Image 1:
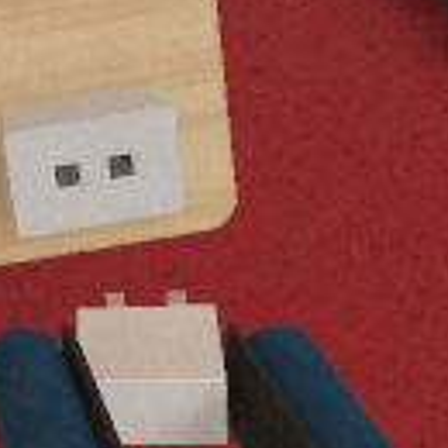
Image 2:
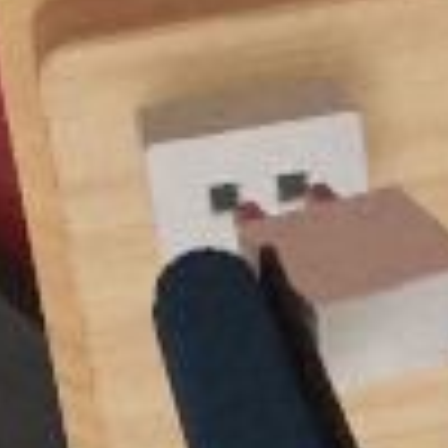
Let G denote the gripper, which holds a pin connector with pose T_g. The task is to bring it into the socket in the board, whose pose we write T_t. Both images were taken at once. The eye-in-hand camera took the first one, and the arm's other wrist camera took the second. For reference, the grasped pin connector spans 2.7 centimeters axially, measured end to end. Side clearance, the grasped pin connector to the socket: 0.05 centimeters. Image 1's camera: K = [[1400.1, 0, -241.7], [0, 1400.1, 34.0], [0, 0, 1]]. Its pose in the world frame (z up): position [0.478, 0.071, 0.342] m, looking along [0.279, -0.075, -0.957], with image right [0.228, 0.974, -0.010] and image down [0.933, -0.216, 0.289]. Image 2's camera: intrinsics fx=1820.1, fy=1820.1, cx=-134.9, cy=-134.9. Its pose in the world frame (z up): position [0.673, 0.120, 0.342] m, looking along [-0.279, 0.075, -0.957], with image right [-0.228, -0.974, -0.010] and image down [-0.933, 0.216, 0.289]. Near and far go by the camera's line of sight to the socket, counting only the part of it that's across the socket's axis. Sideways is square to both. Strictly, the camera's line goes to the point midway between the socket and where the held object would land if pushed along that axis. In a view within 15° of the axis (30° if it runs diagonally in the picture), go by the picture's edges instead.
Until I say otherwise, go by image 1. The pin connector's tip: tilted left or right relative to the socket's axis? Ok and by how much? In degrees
12° right

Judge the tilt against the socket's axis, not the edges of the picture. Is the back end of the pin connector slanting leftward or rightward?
It slants leftward.

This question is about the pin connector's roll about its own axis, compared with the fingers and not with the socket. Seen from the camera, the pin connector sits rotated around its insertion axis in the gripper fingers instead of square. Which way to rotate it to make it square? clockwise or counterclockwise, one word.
clockwise

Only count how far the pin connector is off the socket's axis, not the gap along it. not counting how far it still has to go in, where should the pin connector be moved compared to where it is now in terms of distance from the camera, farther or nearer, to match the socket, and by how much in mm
nearer, 9.9 mm
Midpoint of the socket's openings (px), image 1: [94, 172]
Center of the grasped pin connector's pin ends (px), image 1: [145, 300]
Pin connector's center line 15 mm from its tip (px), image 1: [149, 359]
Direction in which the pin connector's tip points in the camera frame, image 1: [0.22, -0.32, 0.92]
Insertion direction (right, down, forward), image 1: [0.01, -0.29, 0.96]
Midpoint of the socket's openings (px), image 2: [260, 193]
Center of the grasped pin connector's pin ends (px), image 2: [279, 204]
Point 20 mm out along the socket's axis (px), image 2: [297, 280]
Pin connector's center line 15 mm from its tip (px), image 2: [344, 269]
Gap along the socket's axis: 21.5 mm
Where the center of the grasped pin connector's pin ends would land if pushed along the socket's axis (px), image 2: [240, 117]
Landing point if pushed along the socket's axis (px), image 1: [109, 232]
